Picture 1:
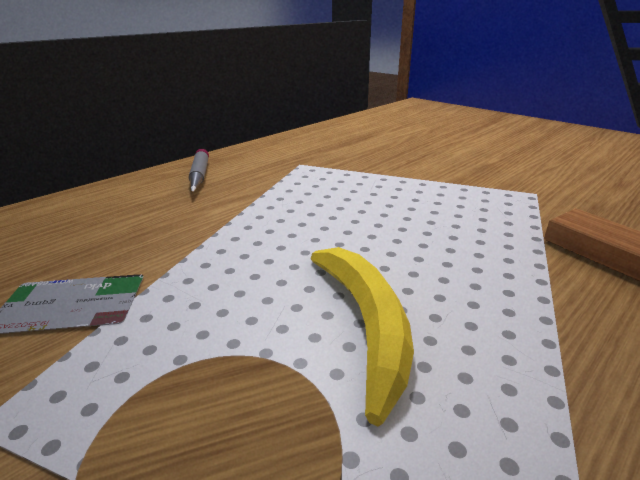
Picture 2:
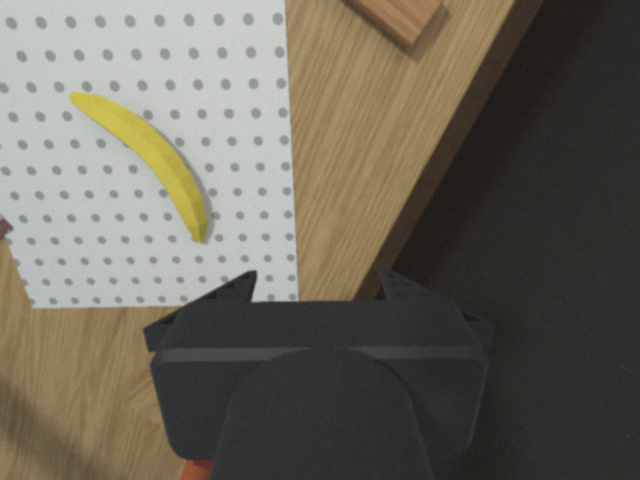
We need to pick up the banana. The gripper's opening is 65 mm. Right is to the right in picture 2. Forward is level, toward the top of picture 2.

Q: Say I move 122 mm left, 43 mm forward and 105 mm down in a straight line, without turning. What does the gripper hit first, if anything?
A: Nothing
